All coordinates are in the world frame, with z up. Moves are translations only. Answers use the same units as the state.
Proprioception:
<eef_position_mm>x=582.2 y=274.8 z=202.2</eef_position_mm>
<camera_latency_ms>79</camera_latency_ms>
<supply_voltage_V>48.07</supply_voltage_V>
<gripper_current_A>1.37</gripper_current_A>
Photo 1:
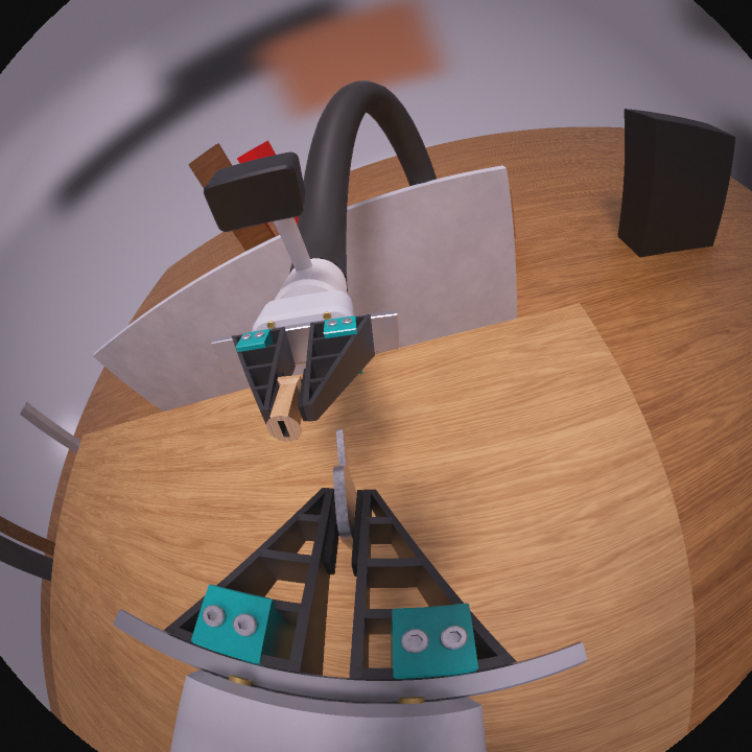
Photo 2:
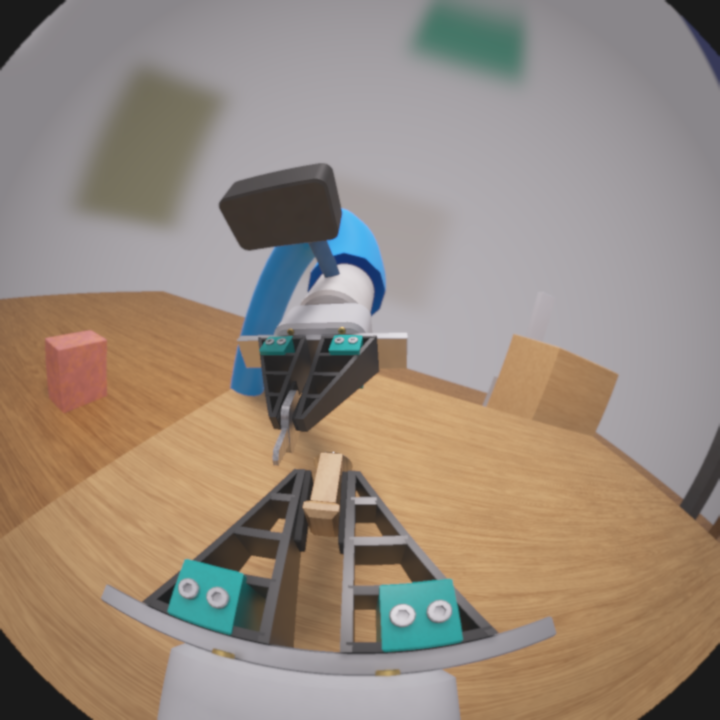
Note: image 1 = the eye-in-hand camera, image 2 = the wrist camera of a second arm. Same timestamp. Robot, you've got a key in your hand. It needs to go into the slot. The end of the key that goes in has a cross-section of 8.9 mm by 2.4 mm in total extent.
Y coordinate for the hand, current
274.8
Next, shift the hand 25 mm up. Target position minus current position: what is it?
x=0.0 y=0.0 z=25.0
